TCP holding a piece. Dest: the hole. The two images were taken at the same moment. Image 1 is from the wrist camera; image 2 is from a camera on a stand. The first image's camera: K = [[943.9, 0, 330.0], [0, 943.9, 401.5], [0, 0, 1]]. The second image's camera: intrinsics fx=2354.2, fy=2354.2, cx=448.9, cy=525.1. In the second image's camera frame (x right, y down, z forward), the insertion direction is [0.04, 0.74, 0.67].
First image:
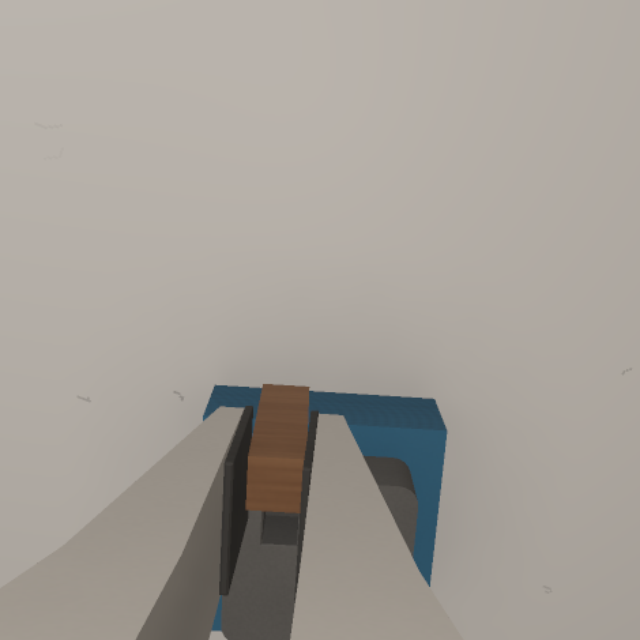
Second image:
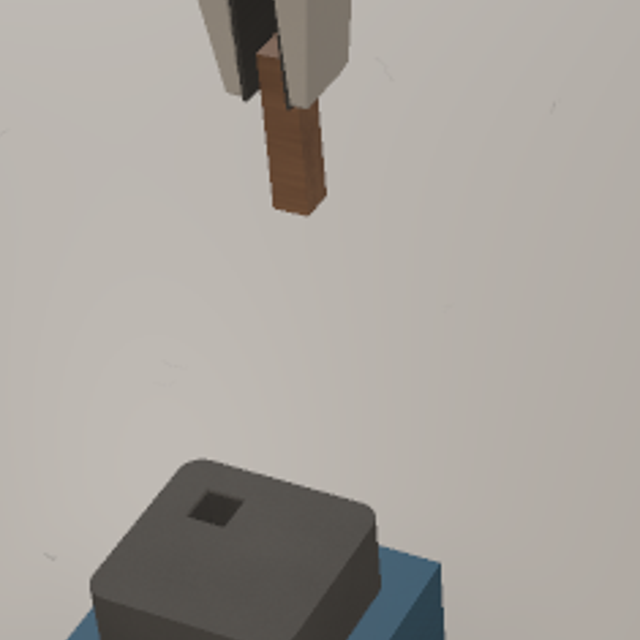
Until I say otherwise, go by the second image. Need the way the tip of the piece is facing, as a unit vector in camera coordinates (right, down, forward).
[0.04, 0.74, 0.67]
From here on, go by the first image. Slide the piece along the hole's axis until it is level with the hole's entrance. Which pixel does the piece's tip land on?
[292, 344]
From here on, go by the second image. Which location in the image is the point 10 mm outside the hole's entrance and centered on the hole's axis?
[210, 468]
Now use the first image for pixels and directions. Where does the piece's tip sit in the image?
[285, 407]
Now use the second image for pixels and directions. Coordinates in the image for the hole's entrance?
[215, 507]
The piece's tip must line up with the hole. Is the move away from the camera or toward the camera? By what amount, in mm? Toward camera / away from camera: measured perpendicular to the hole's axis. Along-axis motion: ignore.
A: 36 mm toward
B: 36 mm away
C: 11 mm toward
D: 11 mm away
A
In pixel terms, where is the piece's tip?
[300, 202]
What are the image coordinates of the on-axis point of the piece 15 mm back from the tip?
[293, 136]
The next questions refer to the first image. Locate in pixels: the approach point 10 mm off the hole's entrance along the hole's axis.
[278, 549]
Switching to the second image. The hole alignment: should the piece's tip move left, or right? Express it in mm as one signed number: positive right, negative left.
-23
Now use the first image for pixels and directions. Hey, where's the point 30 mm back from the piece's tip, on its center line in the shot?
[277, 473]
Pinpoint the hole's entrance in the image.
[280, 529]
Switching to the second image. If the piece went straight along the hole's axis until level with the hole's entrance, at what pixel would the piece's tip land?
[317, 379]
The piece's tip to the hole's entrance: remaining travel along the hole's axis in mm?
44 mm
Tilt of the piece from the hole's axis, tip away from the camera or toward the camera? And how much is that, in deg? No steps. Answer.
0 deg
